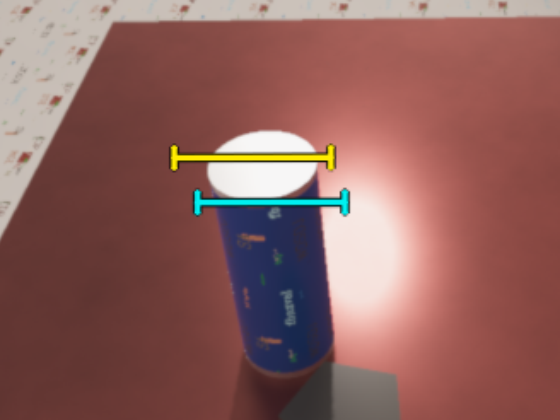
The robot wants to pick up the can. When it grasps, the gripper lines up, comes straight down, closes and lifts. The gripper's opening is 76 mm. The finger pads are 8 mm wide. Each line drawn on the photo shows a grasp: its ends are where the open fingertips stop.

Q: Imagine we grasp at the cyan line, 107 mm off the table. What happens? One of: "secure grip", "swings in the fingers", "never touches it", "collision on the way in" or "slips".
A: secure grip
